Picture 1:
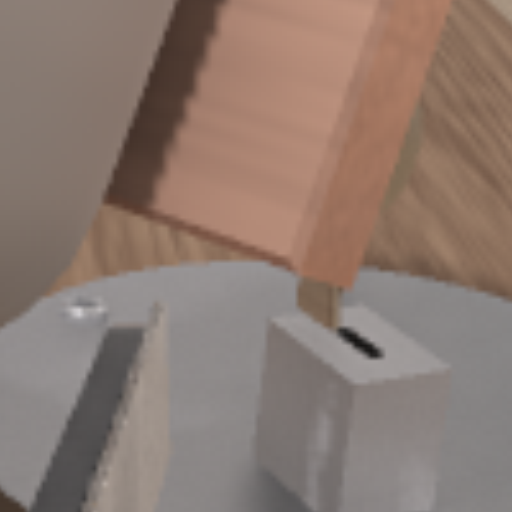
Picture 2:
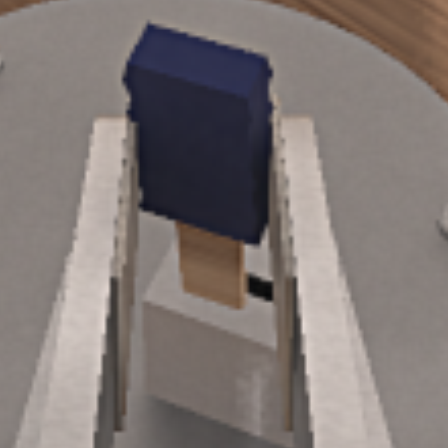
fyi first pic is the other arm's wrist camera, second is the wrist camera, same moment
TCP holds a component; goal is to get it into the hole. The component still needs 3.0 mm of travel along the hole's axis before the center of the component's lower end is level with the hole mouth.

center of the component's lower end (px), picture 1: x=318, y=317
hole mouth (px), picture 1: x=359, y=343
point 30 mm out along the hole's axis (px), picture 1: x=394, y=78
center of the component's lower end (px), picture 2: x=214, y=295
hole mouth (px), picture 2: x=243, y=282
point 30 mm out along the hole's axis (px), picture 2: x=248, y=84
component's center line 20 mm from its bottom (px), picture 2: x=205, y=178
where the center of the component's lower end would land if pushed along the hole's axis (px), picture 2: x=214, y=313
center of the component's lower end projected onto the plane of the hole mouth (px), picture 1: x=315, y=343

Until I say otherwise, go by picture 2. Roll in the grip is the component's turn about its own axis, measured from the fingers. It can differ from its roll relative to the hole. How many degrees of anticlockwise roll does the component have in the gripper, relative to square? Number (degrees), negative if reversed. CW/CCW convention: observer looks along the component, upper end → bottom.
-22

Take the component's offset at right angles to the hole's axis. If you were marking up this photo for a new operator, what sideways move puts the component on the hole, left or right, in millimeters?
Right, 3 mm

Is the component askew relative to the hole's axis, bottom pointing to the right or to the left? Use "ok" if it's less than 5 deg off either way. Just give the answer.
ok

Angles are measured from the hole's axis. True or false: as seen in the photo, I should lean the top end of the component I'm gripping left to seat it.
False

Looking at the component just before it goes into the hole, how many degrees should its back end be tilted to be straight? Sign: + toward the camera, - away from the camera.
-4°

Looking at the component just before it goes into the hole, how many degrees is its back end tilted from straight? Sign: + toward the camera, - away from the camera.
+4°

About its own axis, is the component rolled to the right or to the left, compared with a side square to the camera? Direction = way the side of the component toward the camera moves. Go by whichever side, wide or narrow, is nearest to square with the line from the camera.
left

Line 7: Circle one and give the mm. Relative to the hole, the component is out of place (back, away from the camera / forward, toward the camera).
Forward, toward the camera, 4 mm

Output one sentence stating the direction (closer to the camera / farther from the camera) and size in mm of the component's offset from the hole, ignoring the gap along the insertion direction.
The component is 4 mm closer to the camera.

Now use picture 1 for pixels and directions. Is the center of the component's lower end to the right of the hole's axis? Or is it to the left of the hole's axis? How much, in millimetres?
5 mm left

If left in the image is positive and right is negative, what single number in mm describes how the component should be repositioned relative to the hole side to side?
-5 mm
